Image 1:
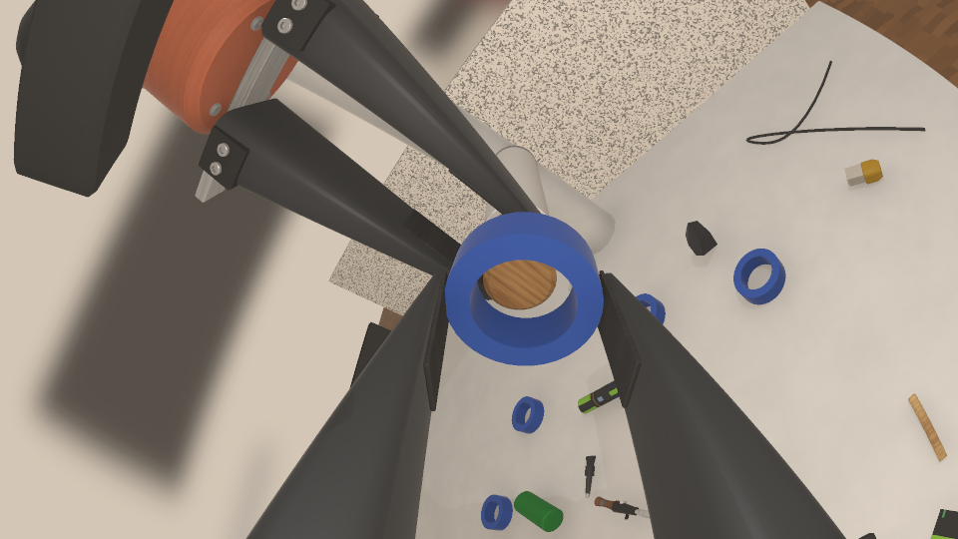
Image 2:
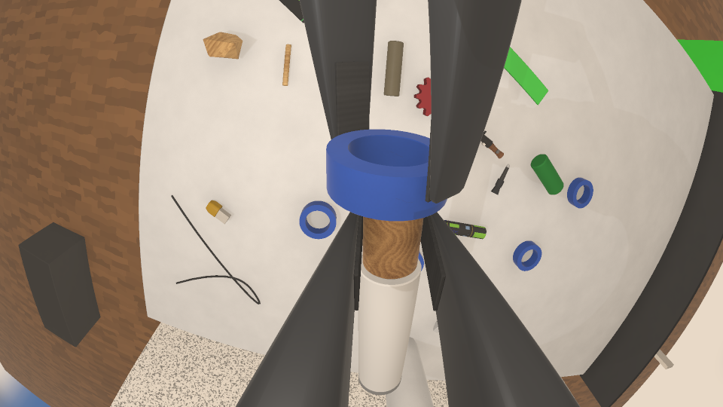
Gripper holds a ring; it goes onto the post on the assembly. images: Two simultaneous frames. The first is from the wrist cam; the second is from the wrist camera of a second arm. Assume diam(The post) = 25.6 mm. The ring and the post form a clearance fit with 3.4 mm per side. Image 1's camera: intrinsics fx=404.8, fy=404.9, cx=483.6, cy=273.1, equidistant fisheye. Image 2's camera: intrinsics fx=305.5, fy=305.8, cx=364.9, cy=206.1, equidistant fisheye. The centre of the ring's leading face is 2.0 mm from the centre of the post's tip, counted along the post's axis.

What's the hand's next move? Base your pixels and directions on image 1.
Tilt the ring's back end 4 deg to the right, pivoting on its leading end. Shift the ring 2.7 mm away from the viewer. Then guide it straight on.
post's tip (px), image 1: (520, 283)
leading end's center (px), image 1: (524, 279)
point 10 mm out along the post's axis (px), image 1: (520, 299)
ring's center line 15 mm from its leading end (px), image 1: (523, 304)
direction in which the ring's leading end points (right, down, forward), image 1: [0.12, -0.51, 0.85]
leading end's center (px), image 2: (387, 187)
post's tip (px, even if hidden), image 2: (394, 191)
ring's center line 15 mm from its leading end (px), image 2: (390, 152)
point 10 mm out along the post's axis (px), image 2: (396, 168)
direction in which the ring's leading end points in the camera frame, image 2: [-0.05, 0.85, 0.53]
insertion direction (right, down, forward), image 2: [-0.01, 0.87, 0.49]
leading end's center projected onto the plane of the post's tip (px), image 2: (387, 191)
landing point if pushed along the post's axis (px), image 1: (524, 276)

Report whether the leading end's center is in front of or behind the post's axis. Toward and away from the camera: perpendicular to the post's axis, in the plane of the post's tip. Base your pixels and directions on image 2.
in front

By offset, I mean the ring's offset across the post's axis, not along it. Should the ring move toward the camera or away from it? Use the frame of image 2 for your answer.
away

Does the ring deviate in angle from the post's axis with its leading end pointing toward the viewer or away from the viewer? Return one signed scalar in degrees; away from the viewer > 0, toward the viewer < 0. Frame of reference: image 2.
+3
